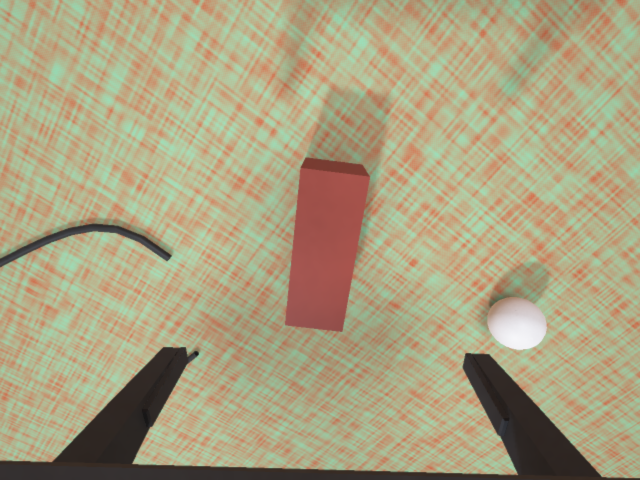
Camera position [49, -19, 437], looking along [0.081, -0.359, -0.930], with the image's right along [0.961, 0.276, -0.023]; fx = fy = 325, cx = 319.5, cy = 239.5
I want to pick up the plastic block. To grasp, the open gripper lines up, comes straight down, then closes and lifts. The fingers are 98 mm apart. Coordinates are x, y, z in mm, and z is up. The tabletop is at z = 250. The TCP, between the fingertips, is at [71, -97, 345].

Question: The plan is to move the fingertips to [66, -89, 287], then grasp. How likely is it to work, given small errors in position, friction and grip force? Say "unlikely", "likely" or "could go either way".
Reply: could go either way
